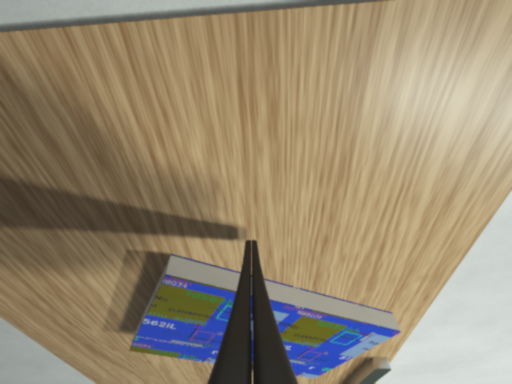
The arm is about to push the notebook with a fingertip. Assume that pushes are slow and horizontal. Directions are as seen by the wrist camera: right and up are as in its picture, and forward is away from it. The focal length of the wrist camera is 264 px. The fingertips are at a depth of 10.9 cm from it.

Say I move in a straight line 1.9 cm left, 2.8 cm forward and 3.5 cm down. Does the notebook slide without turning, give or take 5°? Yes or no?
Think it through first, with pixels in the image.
The push goes from (251, 245) to (215, 301).
In the image, it goes mostly down.
The center of mass is at (260, 331).
The push's line passes left of the center of mass.
Pushing down, left of the center of mass, turns it counterclockwise.
Answer: No
